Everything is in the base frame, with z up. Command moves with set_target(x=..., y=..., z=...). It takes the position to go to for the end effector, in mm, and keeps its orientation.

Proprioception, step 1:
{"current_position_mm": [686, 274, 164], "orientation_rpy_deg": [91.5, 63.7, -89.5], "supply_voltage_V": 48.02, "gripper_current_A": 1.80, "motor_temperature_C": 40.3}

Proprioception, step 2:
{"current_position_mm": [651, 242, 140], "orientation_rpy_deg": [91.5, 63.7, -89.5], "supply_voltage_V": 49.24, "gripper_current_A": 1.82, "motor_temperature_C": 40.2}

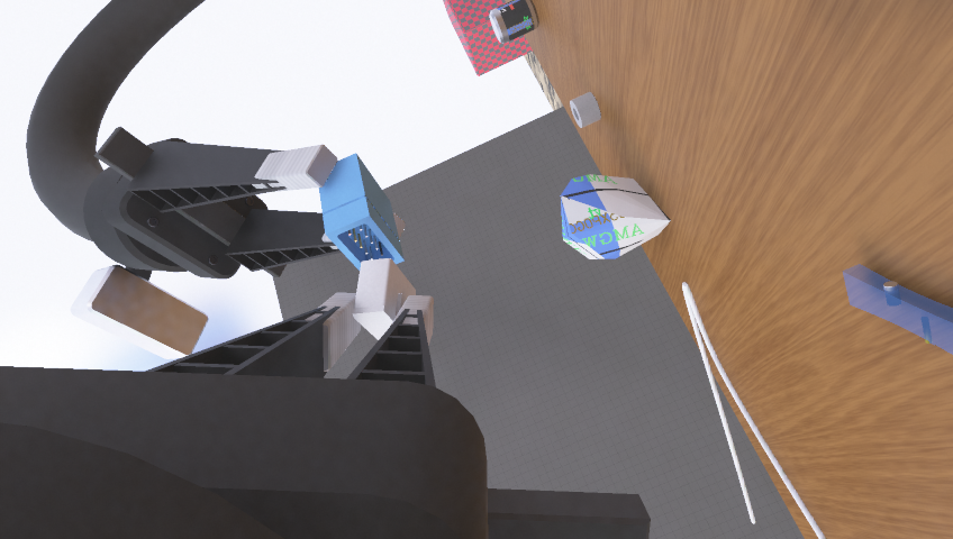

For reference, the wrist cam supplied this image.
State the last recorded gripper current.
1.82 A

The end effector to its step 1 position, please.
set_target(x=686, y=274, z=164)
